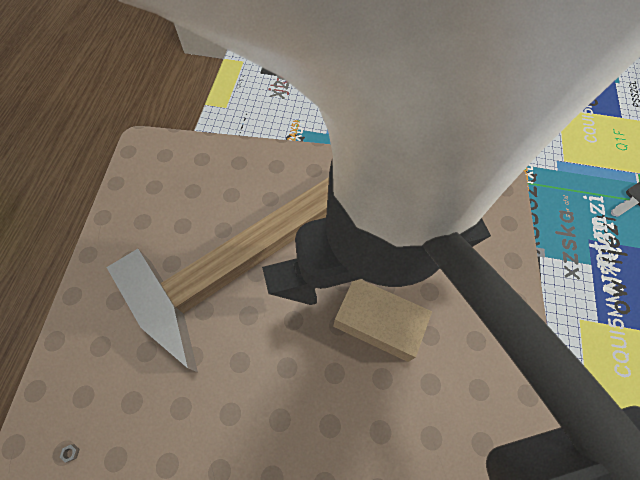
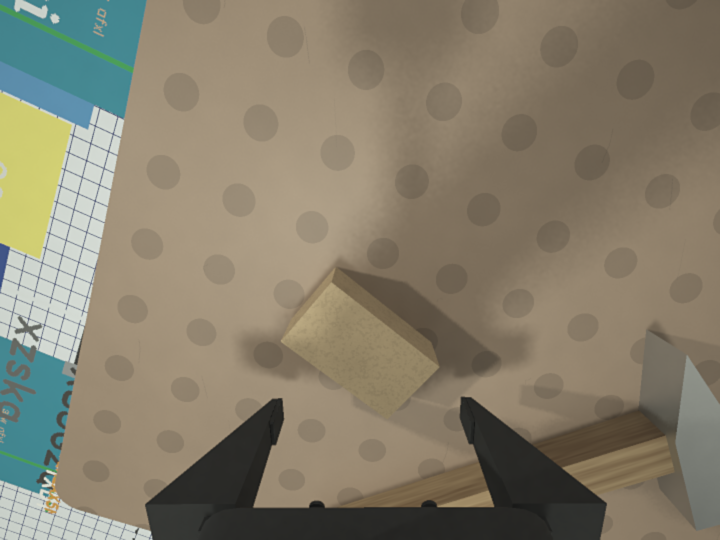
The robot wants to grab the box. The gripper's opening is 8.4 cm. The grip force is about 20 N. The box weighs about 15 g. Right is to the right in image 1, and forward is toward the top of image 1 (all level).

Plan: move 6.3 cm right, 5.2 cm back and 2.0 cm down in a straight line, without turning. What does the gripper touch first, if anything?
The box
